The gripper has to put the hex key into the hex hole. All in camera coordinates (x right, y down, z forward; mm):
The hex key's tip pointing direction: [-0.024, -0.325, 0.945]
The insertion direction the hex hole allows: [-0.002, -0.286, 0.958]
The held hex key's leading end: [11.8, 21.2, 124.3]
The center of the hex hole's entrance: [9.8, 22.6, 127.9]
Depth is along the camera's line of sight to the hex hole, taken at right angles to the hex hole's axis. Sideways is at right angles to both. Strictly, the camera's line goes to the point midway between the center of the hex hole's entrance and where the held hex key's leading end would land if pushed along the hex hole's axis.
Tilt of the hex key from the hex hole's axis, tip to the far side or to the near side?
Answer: Near side
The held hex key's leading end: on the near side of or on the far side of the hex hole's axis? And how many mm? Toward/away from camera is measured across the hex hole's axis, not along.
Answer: 2 mm to the near side
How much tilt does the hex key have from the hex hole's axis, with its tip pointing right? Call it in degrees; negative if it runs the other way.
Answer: -1
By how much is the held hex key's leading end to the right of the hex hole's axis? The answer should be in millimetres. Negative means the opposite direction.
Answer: 2
